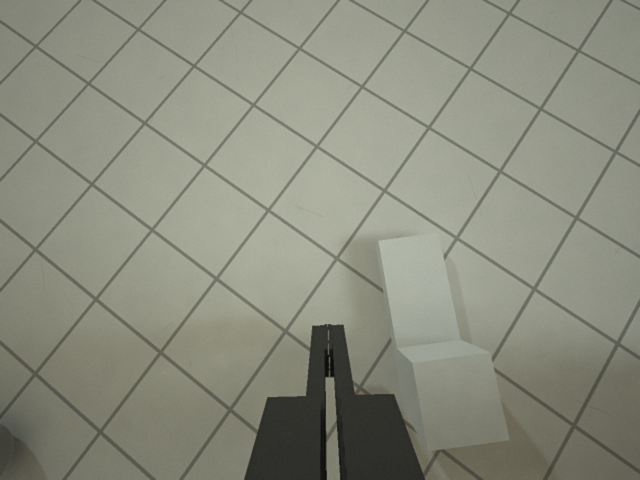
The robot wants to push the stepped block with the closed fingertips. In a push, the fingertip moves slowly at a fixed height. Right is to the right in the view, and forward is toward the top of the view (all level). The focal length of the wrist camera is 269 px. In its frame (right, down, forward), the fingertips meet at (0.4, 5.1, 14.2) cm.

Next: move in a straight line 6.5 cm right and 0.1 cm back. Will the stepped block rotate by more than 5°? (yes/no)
no
